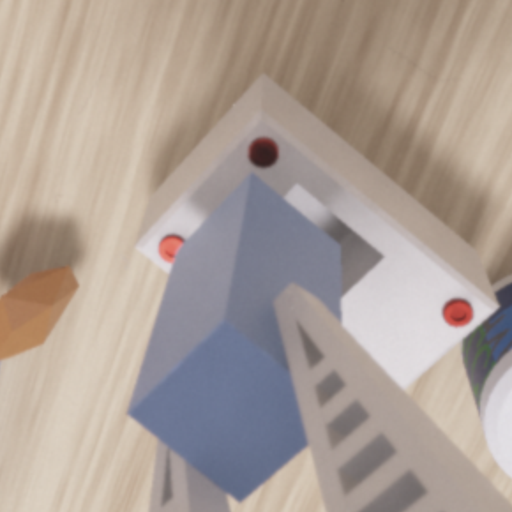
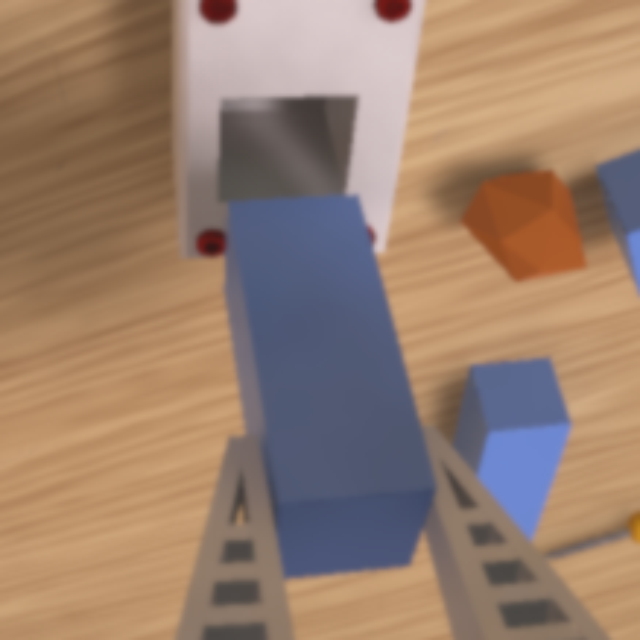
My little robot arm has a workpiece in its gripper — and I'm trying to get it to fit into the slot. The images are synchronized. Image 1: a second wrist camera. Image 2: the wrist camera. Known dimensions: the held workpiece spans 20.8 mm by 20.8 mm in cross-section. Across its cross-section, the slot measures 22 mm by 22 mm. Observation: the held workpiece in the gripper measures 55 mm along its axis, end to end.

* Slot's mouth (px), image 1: [301, 260]
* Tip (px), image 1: [257, 247]
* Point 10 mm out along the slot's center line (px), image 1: [302, 282]
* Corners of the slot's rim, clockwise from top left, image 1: [297, 183], [385, 256], [305, 332], [219, 263]
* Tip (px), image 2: [288, 243]
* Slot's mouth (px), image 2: [285, 150]
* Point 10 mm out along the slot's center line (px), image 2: [293, 191]
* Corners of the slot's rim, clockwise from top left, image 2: [220, 98], [359, 95], [345, 198], [217, 202]
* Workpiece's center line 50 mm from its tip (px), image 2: [342, 507]
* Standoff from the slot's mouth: 10.5 mm
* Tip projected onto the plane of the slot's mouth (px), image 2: [281, 199]
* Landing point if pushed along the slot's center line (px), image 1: [258, 224]

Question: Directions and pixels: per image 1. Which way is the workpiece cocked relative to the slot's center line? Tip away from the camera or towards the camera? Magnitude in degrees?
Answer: Towards, 0.7 deg

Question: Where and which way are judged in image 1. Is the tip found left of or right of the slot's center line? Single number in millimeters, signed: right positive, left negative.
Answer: -8.1

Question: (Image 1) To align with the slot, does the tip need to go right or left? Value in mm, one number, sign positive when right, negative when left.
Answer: 8.1

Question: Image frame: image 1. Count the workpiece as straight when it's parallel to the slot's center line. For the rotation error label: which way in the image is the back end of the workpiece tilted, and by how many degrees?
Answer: Left, 2.3°

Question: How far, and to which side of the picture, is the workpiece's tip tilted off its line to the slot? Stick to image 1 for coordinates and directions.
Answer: 2.3° to the right

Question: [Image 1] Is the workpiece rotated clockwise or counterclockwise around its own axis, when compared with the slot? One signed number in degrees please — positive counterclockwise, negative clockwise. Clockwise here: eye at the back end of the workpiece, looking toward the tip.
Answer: 0.0

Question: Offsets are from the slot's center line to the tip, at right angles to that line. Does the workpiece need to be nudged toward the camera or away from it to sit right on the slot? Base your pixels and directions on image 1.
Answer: Away from it

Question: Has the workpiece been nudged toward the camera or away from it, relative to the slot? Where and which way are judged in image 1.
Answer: Toward it

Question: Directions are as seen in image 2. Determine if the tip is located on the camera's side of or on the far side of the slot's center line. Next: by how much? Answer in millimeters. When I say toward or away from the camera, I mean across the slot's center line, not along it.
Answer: Far side, 10.6 mm

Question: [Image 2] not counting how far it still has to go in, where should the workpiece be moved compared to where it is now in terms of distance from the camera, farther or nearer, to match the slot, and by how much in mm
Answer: nearer, 10.6 mm
